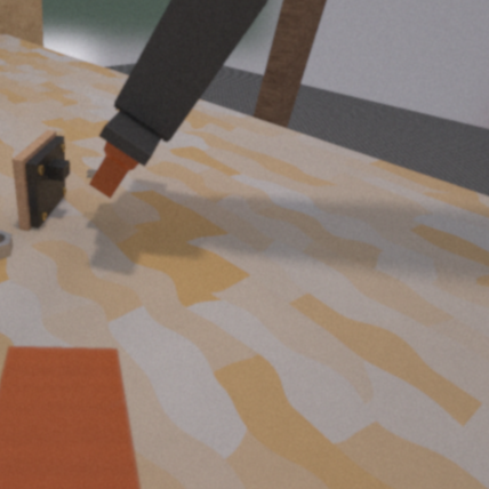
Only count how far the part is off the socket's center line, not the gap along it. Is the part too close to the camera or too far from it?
Too far
